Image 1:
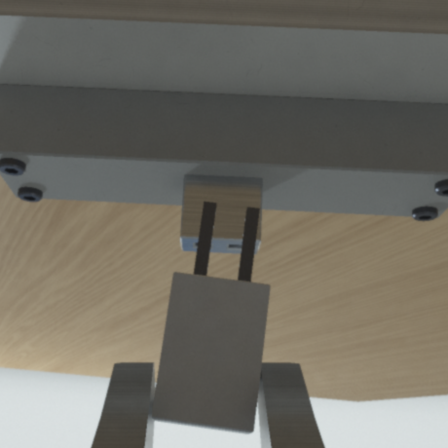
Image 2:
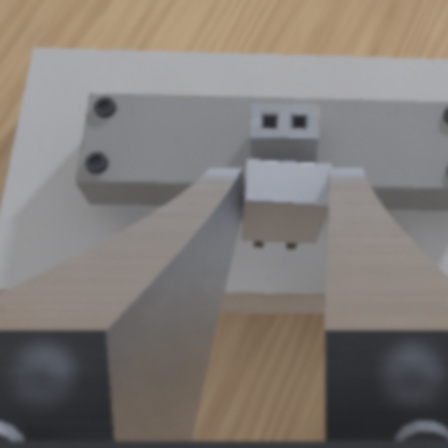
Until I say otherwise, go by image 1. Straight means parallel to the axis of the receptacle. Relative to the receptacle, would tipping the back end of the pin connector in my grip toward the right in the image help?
Yes

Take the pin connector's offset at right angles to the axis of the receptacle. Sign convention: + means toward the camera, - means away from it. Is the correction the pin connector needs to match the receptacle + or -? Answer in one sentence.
The correction is -.

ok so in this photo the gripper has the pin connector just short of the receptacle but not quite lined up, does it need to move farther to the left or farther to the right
farther to the left

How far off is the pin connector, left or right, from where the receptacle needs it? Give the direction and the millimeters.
2.1 mm right

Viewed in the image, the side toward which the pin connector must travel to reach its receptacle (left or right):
Left
